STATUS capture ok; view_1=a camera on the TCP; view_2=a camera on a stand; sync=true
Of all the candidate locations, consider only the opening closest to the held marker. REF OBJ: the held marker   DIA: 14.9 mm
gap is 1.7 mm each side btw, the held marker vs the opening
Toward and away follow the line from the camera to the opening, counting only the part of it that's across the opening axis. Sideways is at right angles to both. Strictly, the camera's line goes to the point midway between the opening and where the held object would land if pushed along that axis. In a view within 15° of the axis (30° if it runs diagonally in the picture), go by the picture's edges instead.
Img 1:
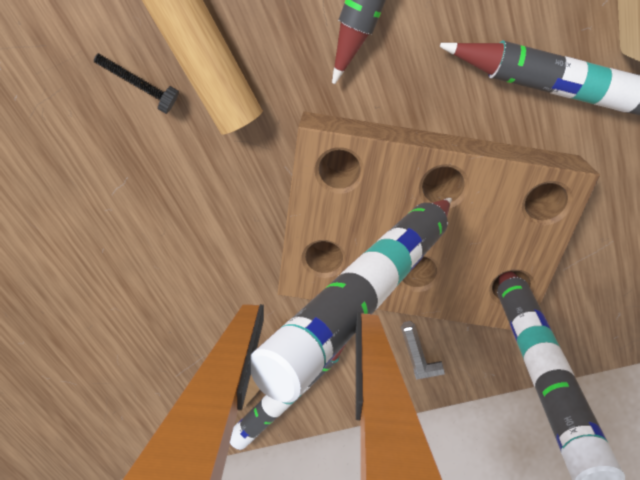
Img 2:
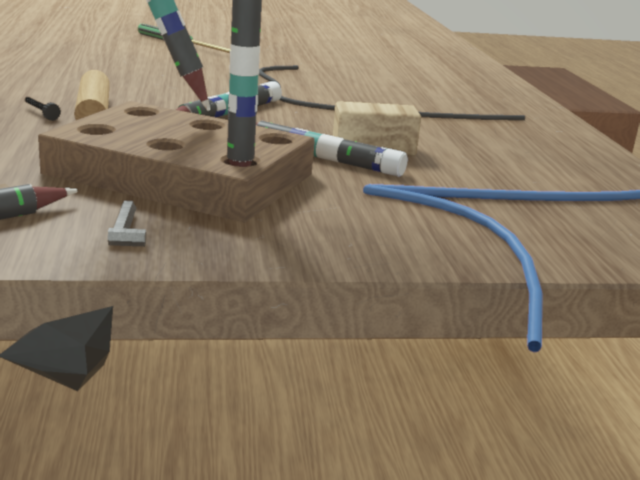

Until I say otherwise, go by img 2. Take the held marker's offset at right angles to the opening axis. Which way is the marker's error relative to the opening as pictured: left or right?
Right
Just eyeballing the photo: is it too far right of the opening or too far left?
It's too far right.
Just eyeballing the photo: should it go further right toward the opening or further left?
It should go further left.
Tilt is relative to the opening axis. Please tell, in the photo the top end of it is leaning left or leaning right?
left
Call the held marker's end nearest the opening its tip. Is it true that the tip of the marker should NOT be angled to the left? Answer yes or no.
no
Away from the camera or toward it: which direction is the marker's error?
Toward the camera.
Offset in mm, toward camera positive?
1.6 mm
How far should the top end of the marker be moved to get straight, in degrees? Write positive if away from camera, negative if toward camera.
-13°
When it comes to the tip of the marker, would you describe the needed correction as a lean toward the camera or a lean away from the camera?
Away
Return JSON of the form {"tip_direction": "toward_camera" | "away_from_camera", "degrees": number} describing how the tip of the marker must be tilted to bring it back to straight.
{"tip_direction": "away_from_camera", "degrees": 13}
